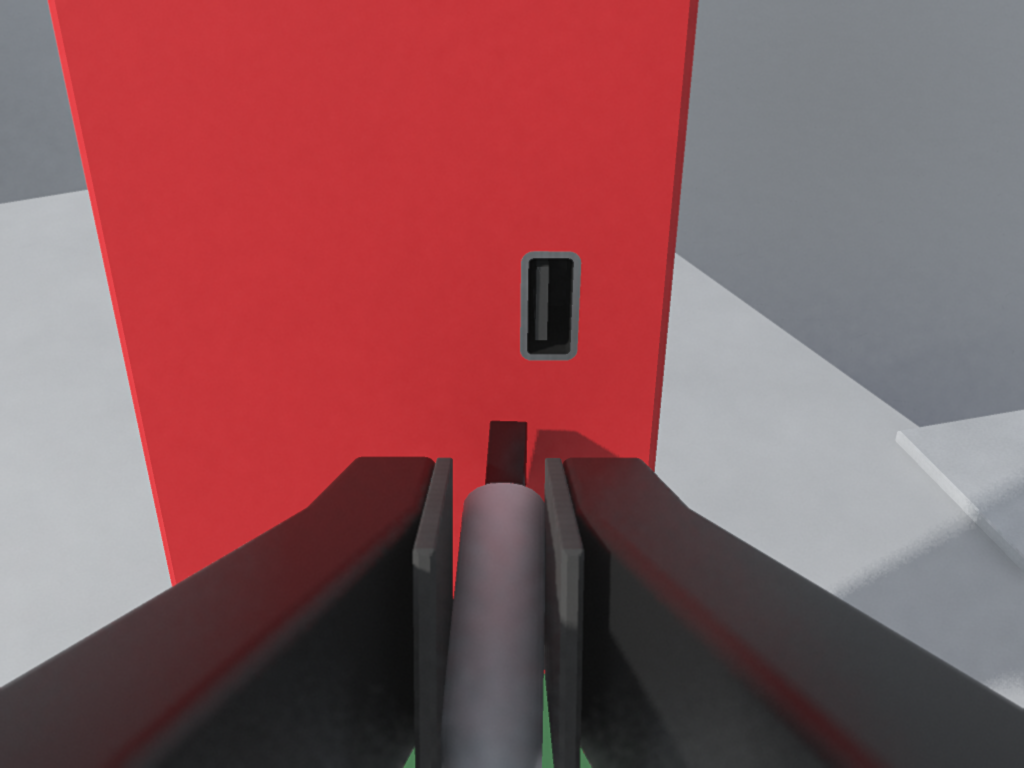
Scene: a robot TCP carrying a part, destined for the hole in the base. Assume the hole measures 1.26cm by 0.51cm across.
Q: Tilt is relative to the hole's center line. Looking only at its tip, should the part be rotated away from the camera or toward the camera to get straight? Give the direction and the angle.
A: Away from the camera, 5°
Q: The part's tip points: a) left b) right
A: b
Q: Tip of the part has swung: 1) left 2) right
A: 2
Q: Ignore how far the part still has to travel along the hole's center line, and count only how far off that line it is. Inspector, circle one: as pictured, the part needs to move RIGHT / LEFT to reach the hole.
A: Right
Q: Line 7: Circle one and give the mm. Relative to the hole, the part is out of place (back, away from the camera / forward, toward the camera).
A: Back, away from the camera, 19.0 mm
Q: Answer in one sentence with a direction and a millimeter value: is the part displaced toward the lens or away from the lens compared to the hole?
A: It is displaced 19.0 mm away from the lens.
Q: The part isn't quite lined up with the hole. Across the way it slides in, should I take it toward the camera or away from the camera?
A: toward
